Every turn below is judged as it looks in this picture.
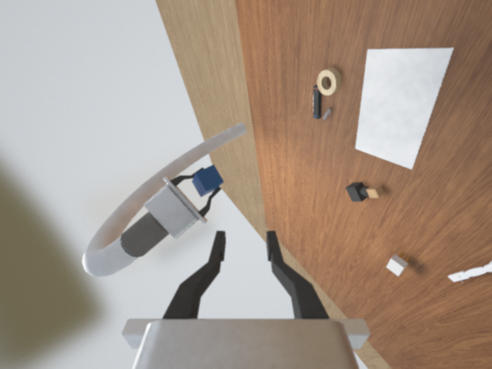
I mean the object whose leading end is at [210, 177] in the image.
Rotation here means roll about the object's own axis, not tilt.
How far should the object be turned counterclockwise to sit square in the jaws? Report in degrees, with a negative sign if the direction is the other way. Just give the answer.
13
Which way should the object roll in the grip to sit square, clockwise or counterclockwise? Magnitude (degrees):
counterclockwise, 13°
